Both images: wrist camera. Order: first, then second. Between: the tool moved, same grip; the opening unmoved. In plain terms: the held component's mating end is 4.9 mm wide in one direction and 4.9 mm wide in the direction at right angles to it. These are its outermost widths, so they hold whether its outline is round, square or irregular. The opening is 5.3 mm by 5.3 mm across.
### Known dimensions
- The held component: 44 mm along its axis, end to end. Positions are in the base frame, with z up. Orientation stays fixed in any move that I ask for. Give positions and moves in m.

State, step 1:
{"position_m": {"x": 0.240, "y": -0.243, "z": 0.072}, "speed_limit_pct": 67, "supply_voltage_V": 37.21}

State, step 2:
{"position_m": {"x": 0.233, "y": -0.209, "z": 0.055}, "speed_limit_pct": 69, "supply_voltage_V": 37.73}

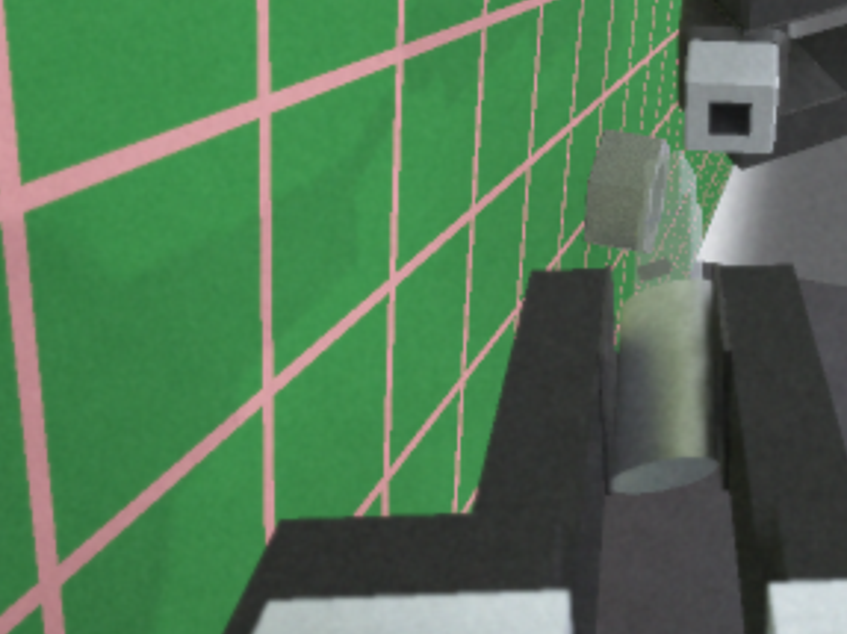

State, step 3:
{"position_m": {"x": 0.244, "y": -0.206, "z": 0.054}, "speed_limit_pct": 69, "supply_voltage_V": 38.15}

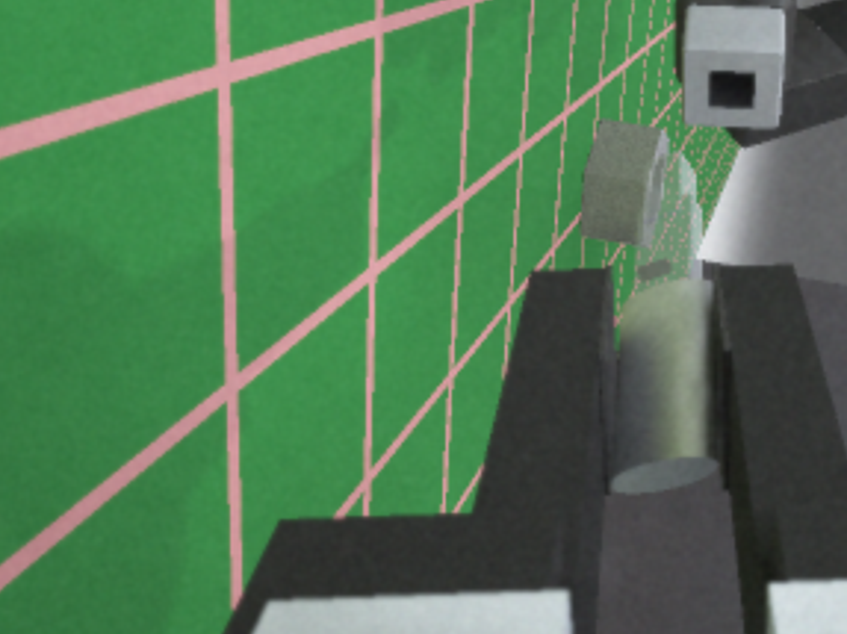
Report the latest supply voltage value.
38.15 V
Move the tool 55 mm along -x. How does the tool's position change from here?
{"x": -0.055, "y": 0.000, "z": 0.000}
